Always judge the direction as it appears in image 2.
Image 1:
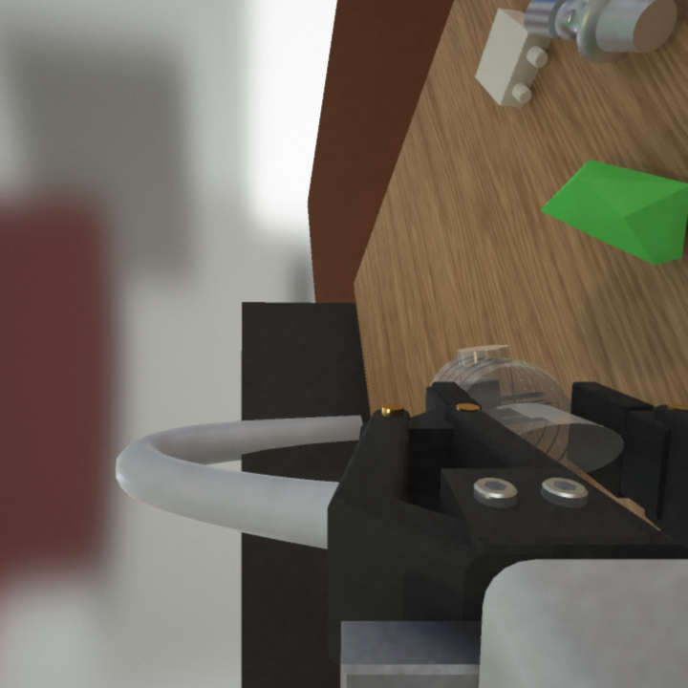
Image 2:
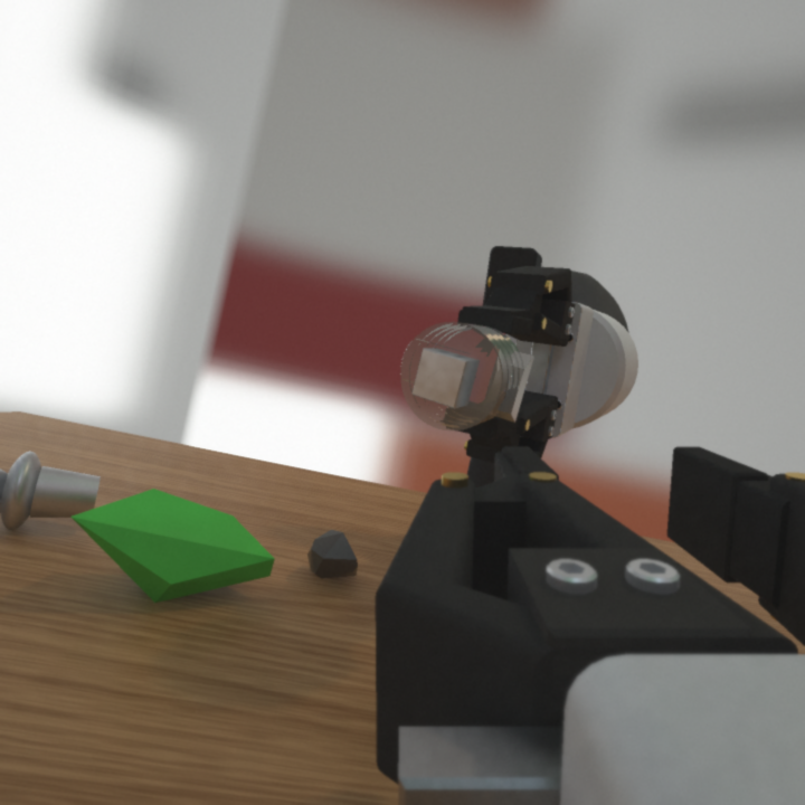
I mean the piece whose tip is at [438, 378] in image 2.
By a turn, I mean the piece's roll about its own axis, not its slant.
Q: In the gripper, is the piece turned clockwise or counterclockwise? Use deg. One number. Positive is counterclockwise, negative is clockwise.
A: -7
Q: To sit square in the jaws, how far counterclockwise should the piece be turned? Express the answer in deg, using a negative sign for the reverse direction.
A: +7
